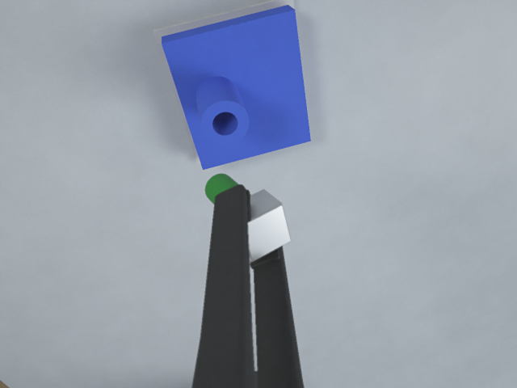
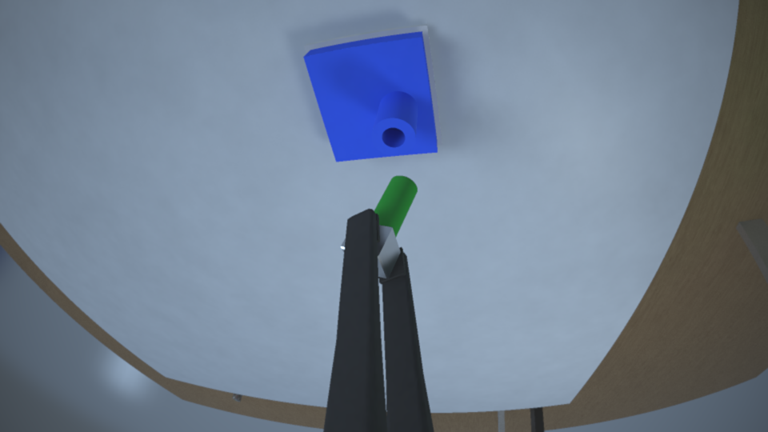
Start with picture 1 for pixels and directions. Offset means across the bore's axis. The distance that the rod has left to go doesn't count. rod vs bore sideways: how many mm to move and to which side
10 mm, right

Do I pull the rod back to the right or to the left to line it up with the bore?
right

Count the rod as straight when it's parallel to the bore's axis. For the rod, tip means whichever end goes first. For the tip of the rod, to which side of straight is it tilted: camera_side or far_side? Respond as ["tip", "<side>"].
["tip", "far_side"]

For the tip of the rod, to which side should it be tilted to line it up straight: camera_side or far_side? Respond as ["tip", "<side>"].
["tip", "camera_side"]

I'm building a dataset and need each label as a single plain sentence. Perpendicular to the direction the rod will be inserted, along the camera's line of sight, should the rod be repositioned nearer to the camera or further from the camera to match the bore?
It should be repositioned nearer to the camera.

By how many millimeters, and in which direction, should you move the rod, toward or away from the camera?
4 mm toward the camera

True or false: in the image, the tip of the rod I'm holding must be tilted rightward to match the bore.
True

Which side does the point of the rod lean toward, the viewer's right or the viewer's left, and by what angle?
The viewer's left, 17.7°

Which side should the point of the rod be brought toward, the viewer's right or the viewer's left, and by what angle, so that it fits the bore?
The viewer's right, 17.7°
